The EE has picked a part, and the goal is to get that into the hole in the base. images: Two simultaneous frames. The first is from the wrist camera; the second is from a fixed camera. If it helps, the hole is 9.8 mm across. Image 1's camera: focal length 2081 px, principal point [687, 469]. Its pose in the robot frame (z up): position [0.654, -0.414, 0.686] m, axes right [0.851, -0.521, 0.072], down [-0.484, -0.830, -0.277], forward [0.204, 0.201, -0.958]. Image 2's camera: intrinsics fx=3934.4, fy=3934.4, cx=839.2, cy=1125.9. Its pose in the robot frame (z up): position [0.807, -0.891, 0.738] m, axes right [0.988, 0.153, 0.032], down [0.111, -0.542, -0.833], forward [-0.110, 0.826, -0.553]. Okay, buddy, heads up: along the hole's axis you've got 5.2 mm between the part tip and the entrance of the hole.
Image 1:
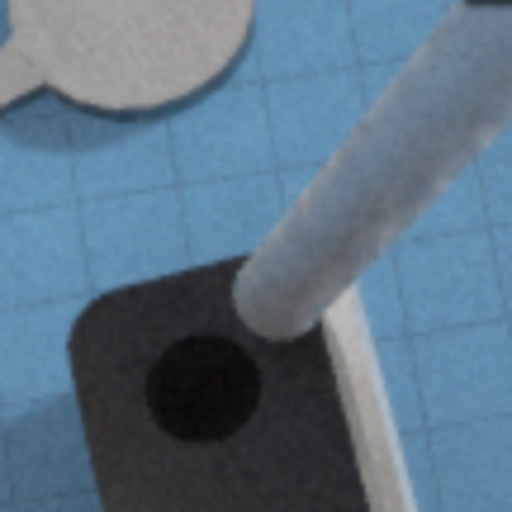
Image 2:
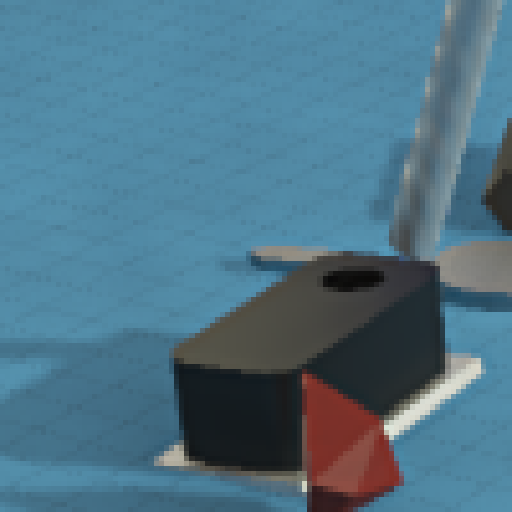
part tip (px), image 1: [277, 297]
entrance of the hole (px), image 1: [203, 388]
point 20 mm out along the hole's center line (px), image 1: [143, 309]
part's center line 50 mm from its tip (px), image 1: [486, 61]
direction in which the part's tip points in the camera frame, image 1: [-0.43, 0.22, 0.88]
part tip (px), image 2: [412, 242]
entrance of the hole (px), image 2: [352, 279]
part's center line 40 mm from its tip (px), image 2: [471, 18]
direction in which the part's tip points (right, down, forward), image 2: [-0.29, 0.62, 0.73]
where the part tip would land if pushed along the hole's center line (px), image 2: [415, 276]
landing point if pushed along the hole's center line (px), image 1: [288, 317]

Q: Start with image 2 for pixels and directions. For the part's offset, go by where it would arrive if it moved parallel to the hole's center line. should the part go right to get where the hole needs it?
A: no

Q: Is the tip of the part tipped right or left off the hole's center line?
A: left

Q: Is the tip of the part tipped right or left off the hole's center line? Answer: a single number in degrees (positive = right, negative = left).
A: -16

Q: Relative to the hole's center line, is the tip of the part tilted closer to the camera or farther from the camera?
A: farther

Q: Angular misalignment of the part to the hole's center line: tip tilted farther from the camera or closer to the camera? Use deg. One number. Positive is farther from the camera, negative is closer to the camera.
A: 20
